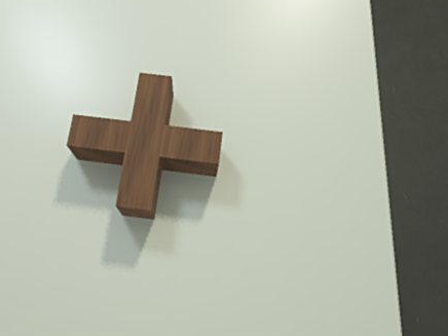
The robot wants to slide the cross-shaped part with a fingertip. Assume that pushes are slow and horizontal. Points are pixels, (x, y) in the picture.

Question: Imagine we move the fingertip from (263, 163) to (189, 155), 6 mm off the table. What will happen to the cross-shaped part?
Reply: It slides along with almost no turn.
